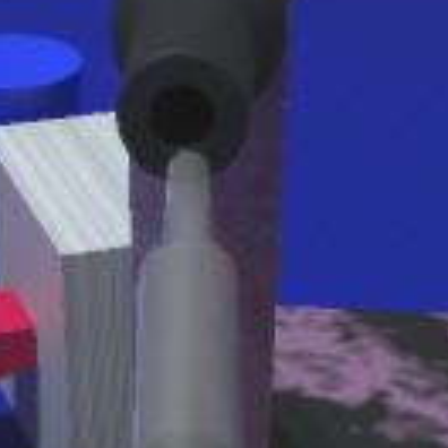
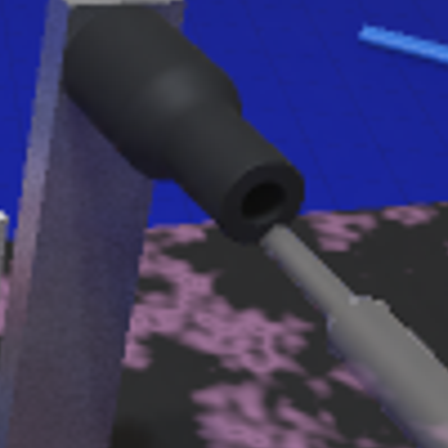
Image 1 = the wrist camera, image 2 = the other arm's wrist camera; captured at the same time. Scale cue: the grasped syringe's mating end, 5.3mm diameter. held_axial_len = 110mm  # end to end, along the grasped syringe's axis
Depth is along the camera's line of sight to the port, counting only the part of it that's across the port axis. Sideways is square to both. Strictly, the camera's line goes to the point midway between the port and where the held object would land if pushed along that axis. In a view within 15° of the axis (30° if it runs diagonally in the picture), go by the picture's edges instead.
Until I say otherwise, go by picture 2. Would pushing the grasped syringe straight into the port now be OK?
Not yet. Swing the grasped syringe's rear end 7° toward the viewer, pivoting on its tip. Shift the grasped syringe 2.3 mm toward the top of the picture and 3.4 mm toward the viewer. Then push it straight in.
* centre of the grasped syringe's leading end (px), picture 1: x=188, y=169
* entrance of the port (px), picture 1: x=182, y=119
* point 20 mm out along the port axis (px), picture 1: x=167, y=201
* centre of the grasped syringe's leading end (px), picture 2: x=275, y=238
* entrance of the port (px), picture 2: x=263, y=203
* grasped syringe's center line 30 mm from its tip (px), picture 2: x=398, y=372
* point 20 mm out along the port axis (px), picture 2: x=336, y=275
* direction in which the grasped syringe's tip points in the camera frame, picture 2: [-0.36, -0.52, 0.78]
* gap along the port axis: 3.3 mm
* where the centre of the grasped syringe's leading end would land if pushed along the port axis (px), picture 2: x=264, y=226
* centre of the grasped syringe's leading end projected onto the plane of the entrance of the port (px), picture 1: x=191, y=157
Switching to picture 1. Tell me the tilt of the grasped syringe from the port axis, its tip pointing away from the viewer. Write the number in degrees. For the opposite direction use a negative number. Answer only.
-5
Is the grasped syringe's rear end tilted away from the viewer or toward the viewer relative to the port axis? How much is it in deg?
away, 5°
